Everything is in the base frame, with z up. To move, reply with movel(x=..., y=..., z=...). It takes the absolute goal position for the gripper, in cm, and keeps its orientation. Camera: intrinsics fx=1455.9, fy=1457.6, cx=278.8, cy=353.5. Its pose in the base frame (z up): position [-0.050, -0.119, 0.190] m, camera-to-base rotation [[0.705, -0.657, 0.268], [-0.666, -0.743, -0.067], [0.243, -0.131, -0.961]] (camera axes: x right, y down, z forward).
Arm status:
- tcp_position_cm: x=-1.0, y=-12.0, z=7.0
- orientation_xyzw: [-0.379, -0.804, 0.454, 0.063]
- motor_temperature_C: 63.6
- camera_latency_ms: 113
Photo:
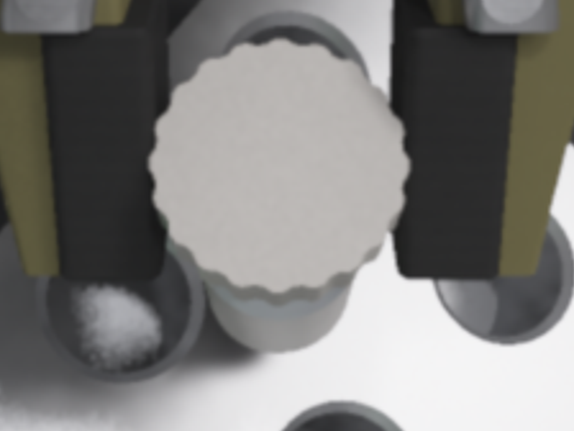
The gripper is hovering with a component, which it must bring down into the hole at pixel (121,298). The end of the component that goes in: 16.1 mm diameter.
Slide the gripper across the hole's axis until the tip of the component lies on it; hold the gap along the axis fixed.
movel(x=-2.3, y=-10.9, z=7.0)
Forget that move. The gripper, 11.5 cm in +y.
movel(x=-1.0, y=-0.5, z=7.0)
